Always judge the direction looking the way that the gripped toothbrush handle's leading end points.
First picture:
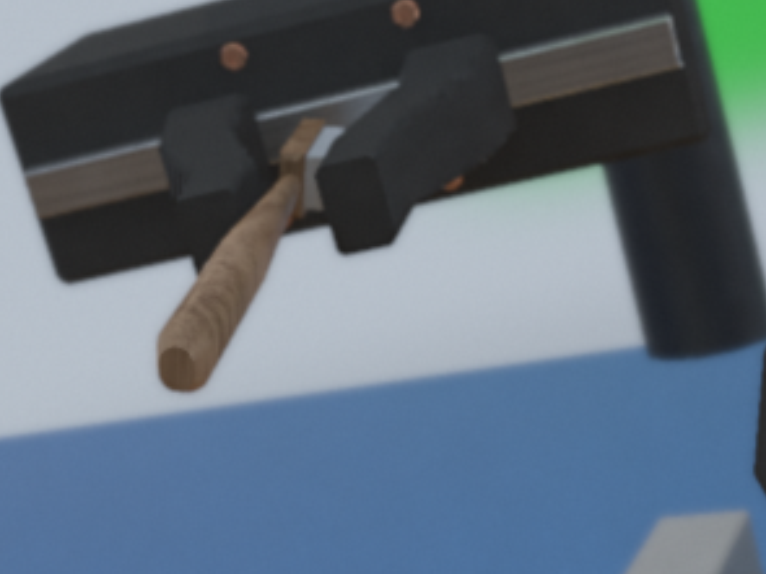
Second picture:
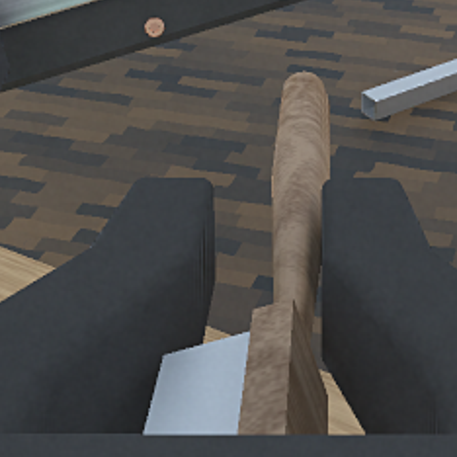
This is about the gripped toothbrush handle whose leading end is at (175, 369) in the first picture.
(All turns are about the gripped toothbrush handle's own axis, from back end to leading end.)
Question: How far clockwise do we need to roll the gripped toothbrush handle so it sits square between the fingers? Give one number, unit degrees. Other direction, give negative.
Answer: 18
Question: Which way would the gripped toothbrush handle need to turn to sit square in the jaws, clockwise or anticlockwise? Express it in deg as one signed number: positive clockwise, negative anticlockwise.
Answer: 18
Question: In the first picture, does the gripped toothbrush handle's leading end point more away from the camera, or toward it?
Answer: Toward
